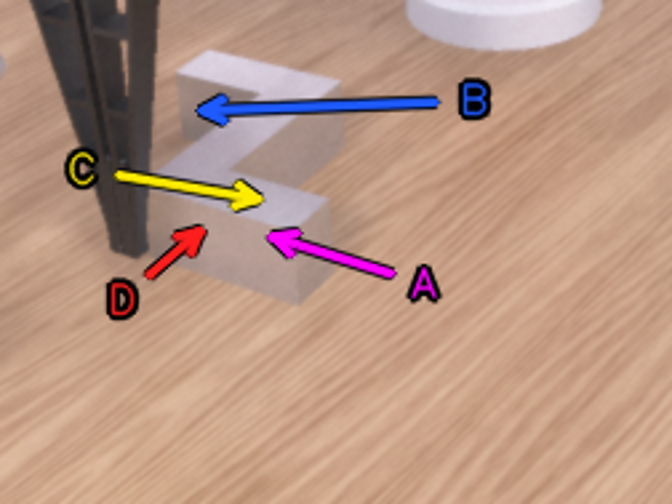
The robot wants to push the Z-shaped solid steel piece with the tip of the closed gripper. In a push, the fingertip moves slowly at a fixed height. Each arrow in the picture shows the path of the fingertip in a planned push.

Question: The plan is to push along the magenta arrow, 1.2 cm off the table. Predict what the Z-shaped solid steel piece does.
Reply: It slides, and turns clockwise by about 10° (seen from above).
